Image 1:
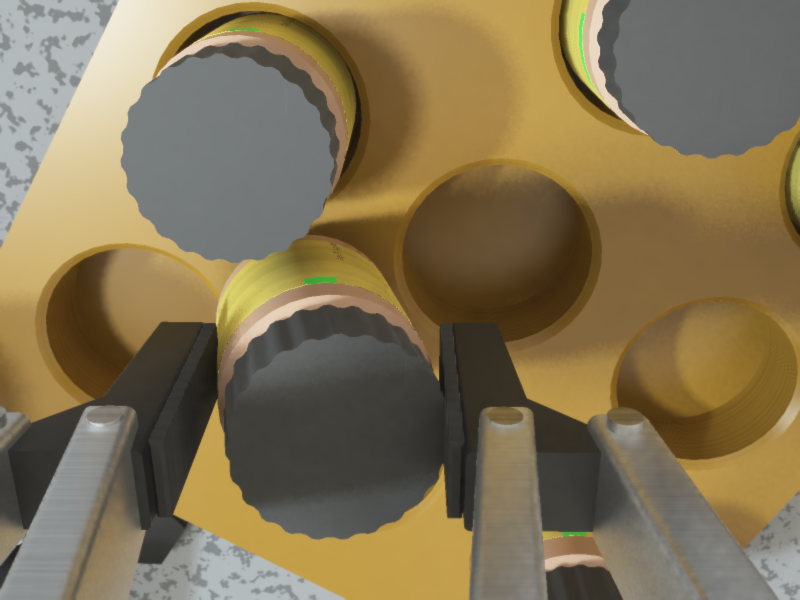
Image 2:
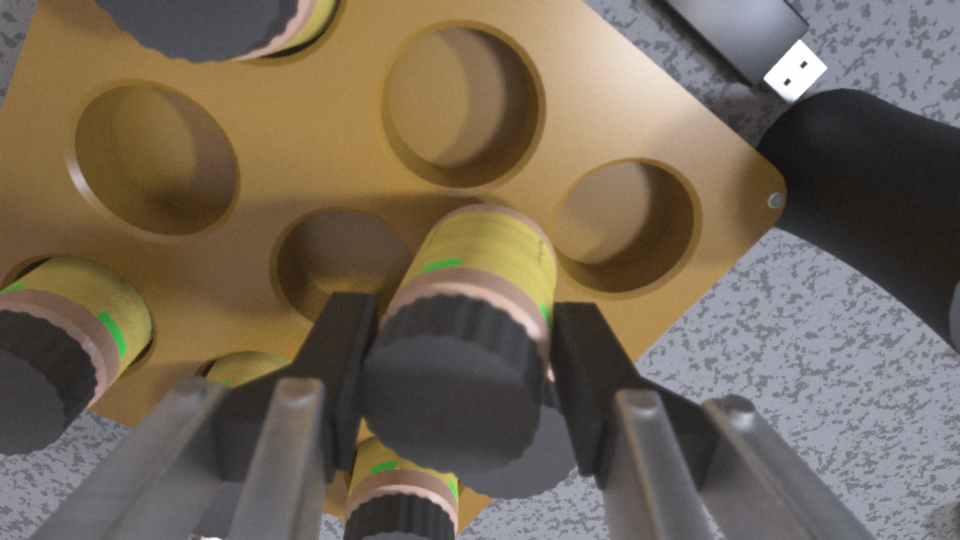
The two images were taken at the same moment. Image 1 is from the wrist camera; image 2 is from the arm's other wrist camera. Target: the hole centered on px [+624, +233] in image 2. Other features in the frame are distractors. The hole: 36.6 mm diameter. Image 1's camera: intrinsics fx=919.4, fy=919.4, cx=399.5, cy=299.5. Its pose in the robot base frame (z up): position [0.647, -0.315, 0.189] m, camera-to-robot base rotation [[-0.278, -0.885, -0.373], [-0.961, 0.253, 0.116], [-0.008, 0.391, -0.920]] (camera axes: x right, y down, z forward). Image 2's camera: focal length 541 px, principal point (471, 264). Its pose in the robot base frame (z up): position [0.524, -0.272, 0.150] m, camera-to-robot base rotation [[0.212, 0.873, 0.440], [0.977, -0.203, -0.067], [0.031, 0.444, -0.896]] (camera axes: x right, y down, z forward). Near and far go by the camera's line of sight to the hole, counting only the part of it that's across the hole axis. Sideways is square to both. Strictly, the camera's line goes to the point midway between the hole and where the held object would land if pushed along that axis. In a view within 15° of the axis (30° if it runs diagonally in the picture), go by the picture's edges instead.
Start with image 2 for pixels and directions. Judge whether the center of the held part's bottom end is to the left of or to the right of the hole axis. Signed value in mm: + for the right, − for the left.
-33.9
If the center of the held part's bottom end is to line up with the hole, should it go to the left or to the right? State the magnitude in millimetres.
Right, 33.9 mm
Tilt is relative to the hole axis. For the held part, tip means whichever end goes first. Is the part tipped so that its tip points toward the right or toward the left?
Its tip points toward the right.
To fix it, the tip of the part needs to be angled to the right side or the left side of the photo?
It needs to be angled to the left side.
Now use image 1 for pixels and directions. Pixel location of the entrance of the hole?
(135, 337)
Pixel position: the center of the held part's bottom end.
(305, 316)
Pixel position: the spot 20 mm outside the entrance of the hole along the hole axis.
(105, 385)
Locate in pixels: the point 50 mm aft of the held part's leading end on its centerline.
(340, 437)
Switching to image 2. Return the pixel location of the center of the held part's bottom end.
(489, 262)
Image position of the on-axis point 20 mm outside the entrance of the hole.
(650, 268)
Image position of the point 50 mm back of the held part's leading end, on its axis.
(446, 406)
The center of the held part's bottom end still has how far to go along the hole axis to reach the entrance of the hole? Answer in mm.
5.8 mm
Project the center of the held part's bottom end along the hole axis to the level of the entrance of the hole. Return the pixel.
(488, 252)
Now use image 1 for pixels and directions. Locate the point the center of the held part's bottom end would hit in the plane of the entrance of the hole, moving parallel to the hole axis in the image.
(308, 304)
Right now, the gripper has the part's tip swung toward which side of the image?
Left
